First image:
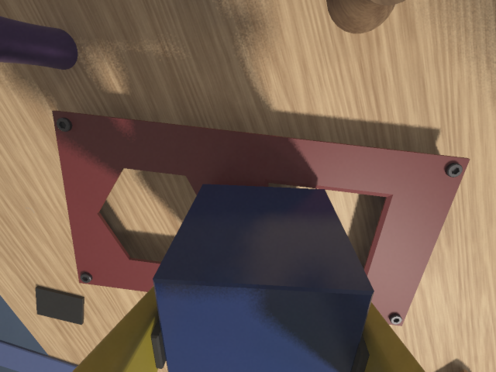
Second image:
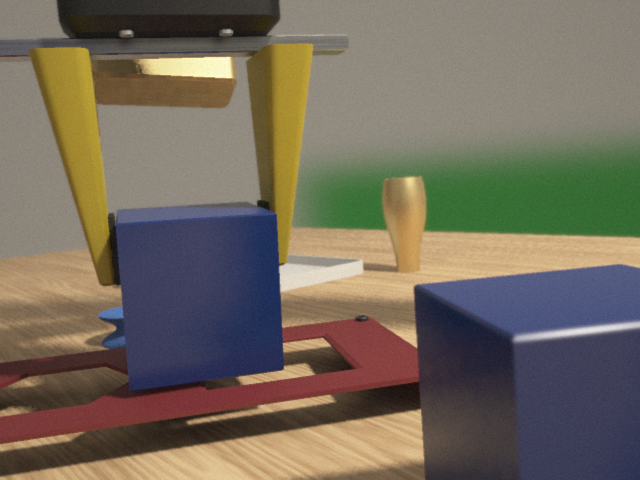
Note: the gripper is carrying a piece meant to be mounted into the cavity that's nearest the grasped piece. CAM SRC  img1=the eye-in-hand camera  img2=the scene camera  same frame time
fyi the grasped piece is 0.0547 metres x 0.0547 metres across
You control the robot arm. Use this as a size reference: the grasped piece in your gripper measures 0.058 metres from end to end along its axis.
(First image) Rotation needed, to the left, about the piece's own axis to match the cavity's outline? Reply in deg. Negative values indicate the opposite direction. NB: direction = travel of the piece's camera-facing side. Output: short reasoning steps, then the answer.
Across its leading end, its midline runs from (207, 233) to (315, 238)
Matched to the cavity, that would run from (207, 230) to (314, 242)
So it's rolled about 4° to the left
So: -4
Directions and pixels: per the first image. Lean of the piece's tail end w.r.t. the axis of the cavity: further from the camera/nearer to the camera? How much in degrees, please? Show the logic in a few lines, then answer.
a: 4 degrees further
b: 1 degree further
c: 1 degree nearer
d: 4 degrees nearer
If it were straight, the piece would be seen about 32° from end-on
It's seen about 36° from end-on
Its tail end leans 36 - 32 = 4° further from the camera, so its leading end points nearer to the camera
So: a
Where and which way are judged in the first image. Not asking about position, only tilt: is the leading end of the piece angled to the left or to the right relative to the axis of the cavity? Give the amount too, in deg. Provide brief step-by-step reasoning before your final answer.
Leading end at (260, 236)
50 mm back along its center line: (258, 331)
If it were straight, that would be at (255, 324)
The difference has a component of 1.5 px to the right
At about 3.16 px/mm, that's 1.5 / 3.16 = 0.5 mm
Its tail end leans asin(0.5 / 50) = 1° that way, so its leading end points to the left
So: Left, 1 degree
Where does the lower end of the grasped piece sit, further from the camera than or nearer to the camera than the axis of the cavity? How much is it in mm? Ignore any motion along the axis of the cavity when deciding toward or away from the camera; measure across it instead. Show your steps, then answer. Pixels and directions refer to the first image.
The first image: leading end at (260, 236), cavity at (316, 241)
The second image: leading end at (200, 358), cavity at (272, 357)
Let g be the gap along the axis, d the offset away from the first image's camera, and s the offset to the right in the first image
s ≈ -27.1 mm
In the first image it looks -8.5 mm out along the axis: 0.57 g + 0.81 d + 0.14 s = -8.5
In the second image it looks 2.7 mm out along the axis: 0.96 g - 0.25 d + 0.1 s = 2.7
Solving: g = 3.5 mm, d = -8.3 mm
So: Nearer, 8.3 mm
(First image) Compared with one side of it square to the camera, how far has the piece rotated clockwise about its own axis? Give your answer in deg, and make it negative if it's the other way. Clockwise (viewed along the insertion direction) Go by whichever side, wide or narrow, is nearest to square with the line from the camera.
1
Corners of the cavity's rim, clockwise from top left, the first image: (268, 183), (387, 197), (358, 291), (256, 278)
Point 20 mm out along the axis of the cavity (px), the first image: (324, 267)
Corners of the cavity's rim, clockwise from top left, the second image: (200, 349), (323, 333), (357, 367), (206, 388)
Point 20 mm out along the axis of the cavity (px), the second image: (268, 309)
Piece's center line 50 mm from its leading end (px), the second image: (192, 232)
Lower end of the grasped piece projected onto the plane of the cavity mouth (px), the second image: (201, 366)
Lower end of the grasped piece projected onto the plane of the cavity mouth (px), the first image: (261, 232)
